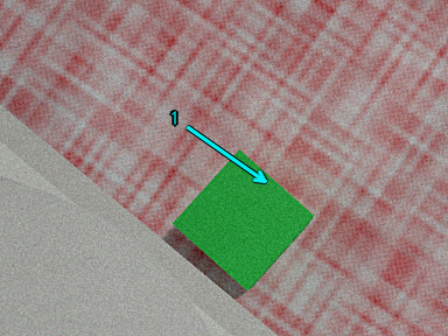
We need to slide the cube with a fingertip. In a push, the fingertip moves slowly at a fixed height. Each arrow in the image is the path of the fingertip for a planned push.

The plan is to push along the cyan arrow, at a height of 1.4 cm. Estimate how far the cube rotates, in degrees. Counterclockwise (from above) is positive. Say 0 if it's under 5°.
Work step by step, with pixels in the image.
The push goes from (188, 127) to (265, 181).
In the image, it goes mostly right.
The center of mass is at (246, 224).
The push's line passes above the center of mass.
Pushing right, above the center of mass, turns it clockwise.
Answer: -26
